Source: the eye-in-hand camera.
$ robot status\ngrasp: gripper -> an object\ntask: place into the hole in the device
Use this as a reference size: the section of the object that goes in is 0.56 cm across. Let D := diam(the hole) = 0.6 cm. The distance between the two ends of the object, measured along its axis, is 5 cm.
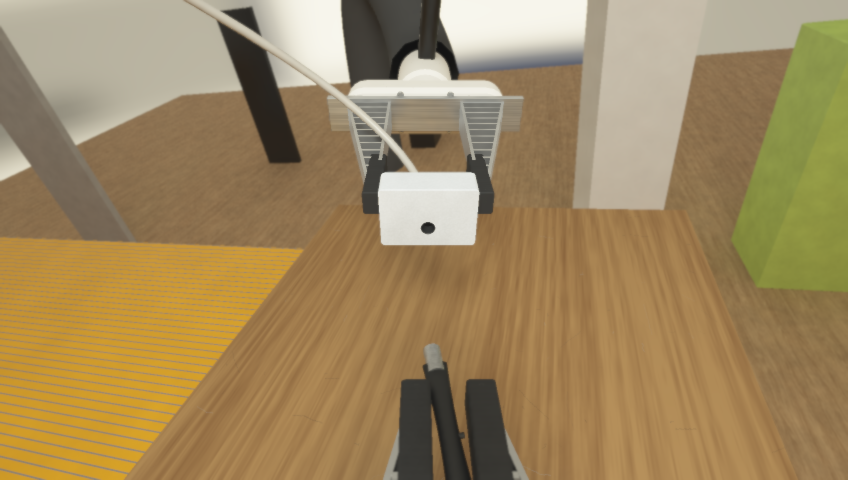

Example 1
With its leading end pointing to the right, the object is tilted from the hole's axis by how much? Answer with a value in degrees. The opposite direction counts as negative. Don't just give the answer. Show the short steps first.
Leading end at (431, 348)
30 mm back along its center line: (450, 439)
If it were straight, that would be at (433, 436)
The difference has a component of 16.3 px to the right
At about 3.71 px/mm, that's 16.3 / 3.71 = 4.4 mm
Its rear end leans asin(4.4 / 30) = 8° that way, so its leading end points to the left
=> -8
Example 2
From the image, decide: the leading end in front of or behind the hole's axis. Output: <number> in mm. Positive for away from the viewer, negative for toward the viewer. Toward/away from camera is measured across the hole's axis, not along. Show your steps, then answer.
Leading end at (431, 348), hole at (428, 228)
Gap along the axis ≈ 64.9 mm
Pushed straight in, it lands at (428, 235)
Its miss has a component of 7.6 px away from the viewer
Scale that way ≈ 1.87 px/mm
Offset = 7.6 / 1.87 = 4.1 mm
=> 4.1
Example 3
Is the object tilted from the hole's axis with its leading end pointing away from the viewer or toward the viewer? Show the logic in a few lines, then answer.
If it were straight, the object would be seen about 49° from end-on
It's seen about 55° from end-on
Its rear end leans 55 - 49 = 6° away from the viewer, so its leading end points toward the viewer
=> toward
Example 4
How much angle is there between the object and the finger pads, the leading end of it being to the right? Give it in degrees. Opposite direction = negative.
-9
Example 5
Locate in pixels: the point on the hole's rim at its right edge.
(434, 228)
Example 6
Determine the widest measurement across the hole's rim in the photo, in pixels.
14 px
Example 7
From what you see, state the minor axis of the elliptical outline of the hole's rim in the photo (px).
11 px
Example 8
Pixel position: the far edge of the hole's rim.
(428, 233)
